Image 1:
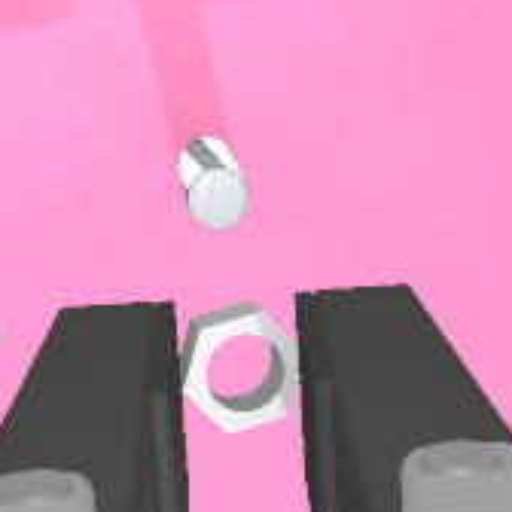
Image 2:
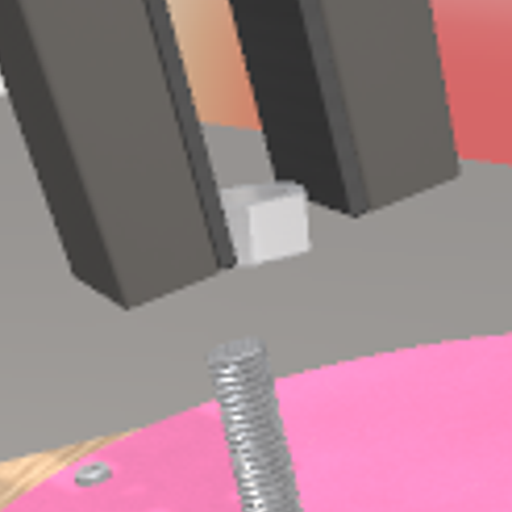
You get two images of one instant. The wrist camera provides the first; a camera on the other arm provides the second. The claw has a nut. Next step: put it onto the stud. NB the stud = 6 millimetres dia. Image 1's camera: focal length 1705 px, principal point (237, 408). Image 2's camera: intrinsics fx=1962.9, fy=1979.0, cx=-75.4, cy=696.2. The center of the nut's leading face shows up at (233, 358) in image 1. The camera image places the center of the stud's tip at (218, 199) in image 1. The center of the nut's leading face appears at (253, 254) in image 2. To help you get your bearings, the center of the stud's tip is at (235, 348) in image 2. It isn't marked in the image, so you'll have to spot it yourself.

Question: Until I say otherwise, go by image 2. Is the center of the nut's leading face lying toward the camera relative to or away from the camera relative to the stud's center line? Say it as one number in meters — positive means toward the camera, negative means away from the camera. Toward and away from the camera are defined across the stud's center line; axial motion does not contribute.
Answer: 0.0117

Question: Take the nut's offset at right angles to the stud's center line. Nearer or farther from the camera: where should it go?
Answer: farther

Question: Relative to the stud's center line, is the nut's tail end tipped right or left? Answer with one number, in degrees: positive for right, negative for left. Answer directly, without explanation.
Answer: 7.1
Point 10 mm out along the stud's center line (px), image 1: (224, 219)
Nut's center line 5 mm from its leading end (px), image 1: (245, 372)
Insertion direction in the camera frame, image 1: [-0.07, -0.29, 0.95]
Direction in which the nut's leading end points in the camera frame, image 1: [-0.20, -0.27, 0.94]
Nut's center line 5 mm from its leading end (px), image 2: (248, 196)
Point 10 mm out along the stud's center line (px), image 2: (212, 247)
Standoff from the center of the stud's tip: 0.0114 m
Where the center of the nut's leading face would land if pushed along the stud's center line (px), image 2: (280, 376)
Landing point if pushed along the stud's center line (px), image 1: (225, 326)
